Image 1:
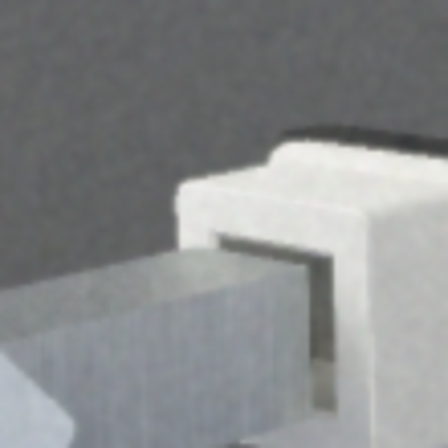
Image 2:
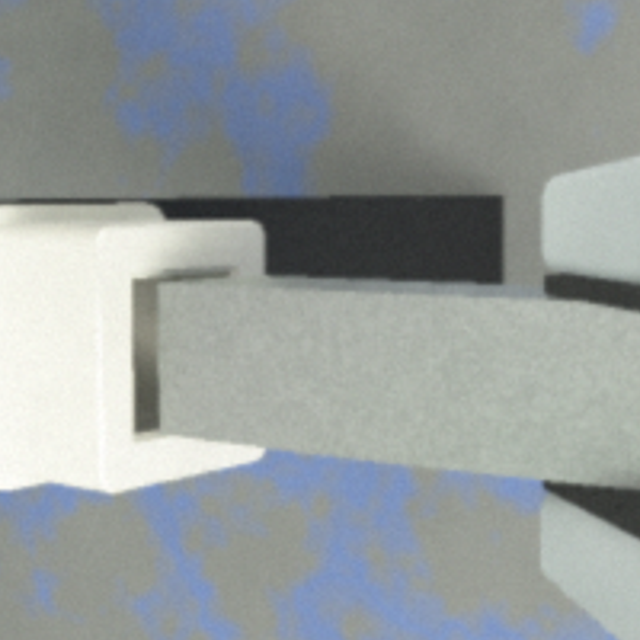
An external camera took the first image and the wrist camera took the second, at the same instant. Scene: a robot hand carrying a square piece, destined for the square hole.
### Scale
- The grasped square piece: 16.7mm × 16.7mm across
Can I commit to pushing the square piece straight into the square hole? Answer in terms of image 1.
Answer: Yes. It's lined up and straight, so guide it straight in.
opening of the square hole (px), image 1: (271, 324)
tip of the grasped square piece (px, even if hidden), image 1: (259, 328)
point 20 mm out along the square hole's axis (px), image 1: (142, 359)
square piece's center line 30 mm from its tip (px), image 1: (60, 382)
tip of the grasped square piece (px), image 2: (201, 352)
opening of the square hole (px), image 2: (188, 351)
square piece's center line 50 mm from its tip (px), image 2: (601, 381)
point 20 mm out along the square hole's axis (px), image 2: (330, 362)
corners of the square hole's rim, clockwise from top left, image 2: (136, 279), (235, 272), (237, 416), (138, 435)
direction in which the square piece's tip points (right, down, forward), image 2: [-0.85, 0.00, 0.53]
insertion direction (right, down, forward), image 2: [-0.85, 0.00, 0.53]
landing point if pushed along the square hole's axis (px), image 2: (189, 350)
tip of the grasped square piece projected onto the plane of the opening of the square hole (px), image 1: (271, 325)
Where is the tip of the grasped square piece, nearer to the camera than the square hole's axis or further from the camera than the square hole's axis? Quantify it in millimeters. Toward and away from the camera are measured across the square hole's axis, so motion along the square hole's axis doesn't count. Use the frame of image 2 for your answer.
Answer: further, 0.1 mm
